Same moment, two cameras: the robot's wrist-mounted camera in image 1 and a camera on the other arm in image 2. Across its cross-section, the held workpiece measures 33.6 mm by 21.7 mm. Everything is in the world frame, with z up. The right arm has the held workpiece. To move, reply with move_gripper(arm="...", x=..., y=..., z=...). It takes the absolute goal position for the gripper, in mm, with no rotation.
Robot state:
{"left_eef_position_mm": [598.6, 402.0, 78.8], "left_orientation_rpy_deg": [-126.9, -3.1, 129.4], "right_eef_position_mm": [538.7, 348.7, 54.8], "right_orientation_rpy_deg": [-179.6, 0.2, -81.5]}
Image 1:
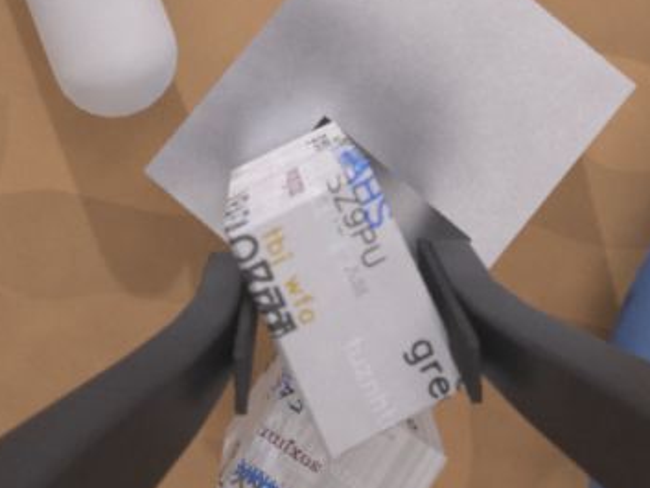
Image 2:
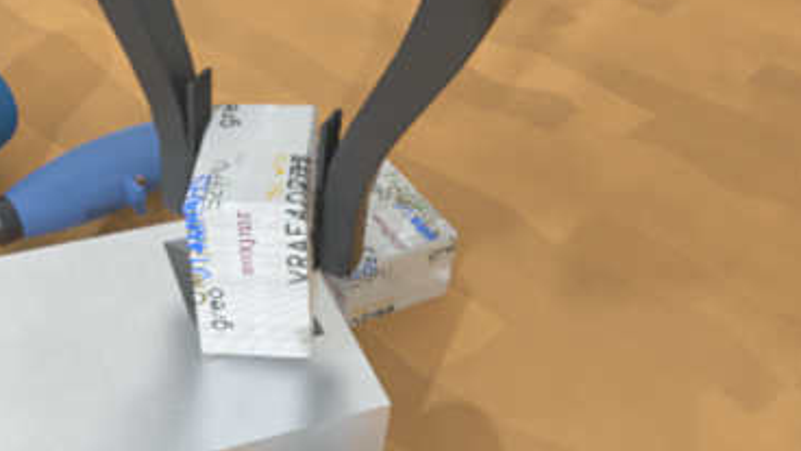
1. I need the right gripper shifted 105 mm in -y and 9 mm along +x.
move_gripper(arm="right", x=547.7, y=243.7, z=54.8)
